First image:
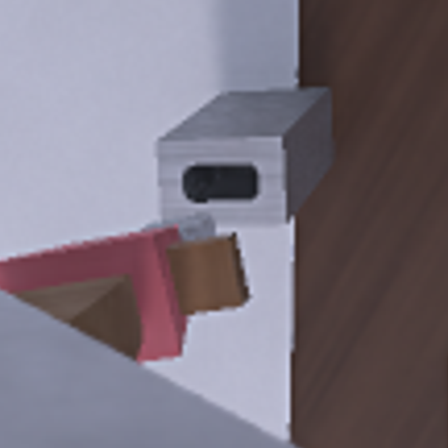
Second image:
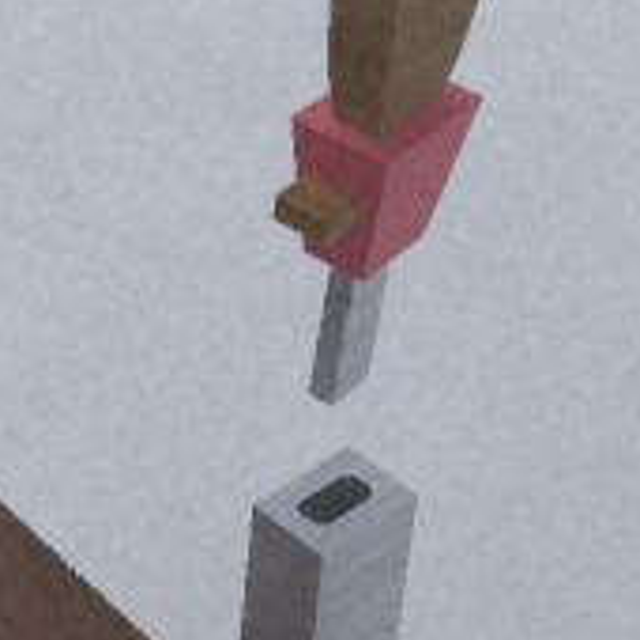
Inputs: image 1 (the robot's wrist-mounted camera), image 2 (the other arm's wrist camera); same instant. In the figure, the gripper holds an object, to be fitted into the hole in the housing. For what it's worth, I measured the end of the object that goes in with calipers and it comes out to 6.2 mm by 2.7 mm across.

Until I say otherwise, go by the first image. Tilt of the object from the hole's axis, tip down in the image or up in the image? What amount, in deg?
0°
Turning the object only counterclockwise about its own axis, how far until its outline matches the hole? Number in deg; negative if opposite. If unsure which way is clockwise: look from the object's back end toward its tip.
-9
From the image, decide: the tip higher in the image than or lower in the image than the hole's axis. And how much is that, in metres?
Lower, 0.0024 m
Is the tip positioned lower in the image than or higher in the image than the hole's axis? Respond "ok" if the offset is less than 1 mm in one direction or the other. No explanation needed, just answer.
Lower
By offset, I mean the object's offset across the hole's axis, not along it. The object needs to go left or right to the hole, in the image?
Right
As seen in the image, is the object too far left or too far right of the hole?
Too far left
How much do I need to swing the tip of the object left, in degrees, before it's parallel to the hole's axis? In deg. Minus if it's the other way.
+4
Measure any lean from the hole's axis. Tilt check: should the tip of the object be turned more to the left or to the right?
left
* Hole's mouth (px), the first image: (220, 182)
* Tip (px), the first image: (182, 231)
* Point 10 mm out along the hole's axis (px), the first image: (197, 205)
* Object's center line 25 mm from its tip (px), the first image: (87, 301)
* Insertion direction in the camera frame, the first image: [0.36, -0.26, 0.90]
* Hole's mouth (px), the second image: (335, 499)
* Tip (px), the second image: (338, 384)
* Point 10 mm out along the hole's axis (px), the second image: (346, 408)
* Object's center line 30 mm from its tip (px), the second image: (392, 80)
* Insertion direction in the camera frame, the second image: [-0.04, 0.84, 0.53]
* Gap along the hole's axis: 0.0104 m
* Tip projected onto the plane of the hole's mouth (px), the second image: (327, 478)
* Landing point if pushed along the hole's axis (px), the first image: (207, 207)
